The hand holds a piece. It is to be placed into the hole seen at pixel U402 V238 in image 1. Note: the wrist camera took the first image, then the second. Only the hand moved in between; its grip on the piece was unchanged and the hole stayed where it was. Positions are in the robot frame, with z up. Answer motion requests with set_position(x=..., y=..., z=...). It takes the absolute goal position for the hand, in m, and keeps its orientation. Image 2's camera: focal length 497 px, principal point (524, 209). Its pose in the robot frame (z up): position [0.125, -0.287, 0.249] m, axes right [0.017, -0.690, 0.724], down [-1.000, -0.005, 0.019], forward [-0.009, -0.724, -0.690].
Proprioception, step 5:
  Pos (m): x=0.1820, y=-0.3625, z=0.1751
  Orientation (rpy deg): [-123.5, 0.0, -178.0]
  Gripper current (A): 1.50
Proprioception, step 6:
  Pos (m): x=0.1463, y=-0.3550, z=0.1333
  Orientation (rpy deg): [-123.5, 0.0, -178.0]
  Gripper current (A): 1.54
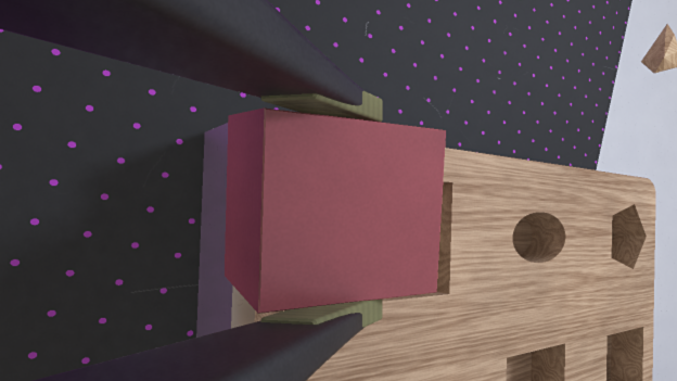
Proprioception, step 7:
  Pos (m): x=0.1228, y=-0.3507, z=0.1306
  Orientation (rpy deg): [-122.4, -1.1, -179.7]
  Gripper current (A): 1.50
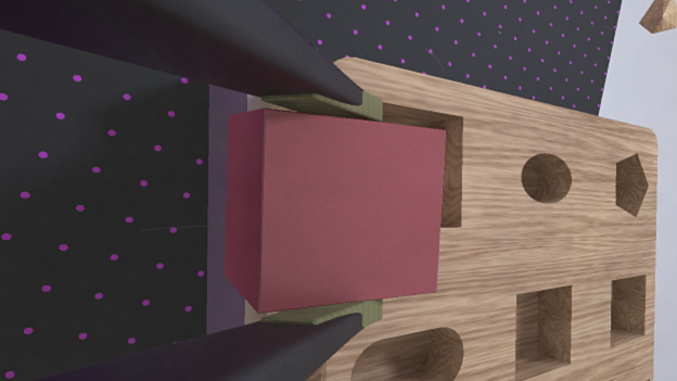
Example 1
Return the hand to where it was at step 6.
set_position(x=0.1463, y=-0.3550, z=0.1333)
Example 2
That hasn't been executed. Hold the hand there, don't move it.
set_position(x=0.1228, y=-0.3507, z=0.1306)
